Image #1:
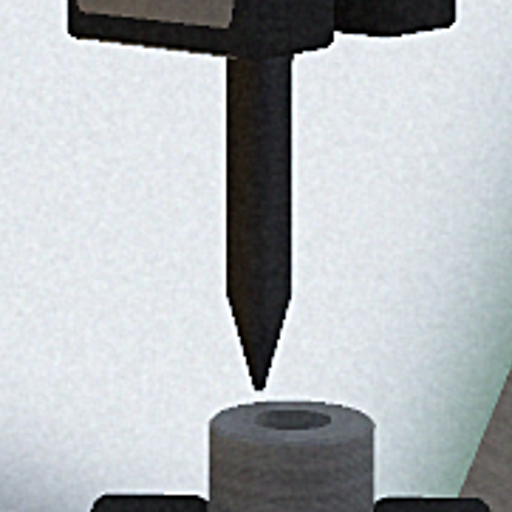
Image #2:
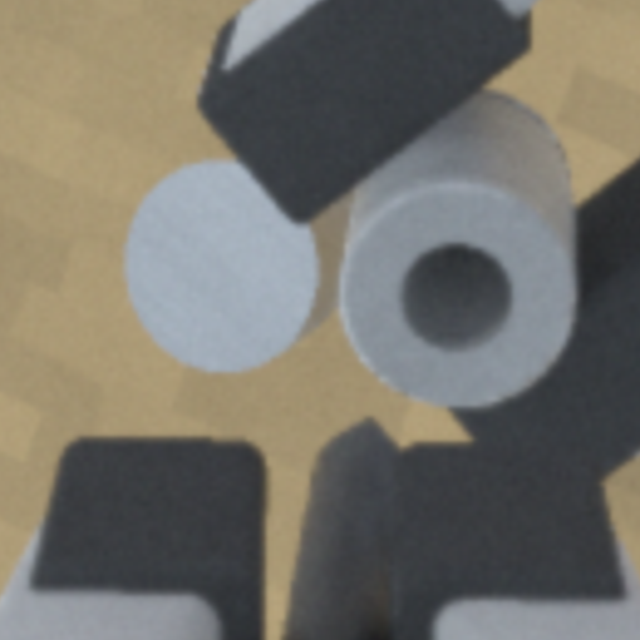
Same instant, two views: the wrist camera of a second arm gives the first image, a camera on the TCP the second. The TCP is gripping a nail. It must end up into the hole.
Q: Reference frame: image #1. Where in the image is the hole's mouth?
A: (291, 419)
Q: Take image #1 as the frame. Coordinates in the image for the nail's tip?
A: (259, 391)
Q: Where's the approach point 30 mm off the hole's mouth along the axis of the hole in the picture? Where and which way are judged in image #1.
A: (294, 62)
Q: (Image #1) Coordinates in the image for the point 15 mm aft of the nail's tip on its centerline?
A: (259, 224)
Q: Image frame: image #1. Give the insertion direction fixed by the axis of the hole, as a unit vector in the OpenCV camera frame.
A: [0.00, 0.98, 0.22]
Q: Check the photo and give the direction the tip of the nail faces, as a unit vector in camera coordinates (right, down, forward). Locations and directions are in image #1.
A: [0.00, 0.98, 0.21]
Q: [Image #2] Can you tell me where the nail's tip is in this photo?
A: (369, 423)
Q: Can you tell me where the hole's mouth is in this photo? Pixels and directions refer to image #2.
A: (456, 297)
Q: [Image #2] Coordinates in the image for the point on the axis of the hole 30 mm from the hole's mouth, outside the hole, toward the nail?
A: (442, 481)
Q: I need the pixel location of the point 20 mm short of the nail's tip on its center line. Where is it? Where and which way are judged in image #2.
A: (350, 552)
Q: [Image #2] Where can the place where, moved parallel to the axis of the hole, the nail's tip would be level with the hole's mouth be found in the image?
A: (369, 422)
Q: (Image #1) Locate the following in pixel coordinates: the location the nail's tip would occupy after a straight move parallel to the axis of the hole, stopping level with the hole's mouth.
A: (259, 393)
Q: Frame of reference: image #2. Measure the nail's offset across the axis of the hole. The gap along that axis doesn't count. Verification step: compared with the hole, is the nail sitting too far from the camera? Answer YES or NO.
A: YES
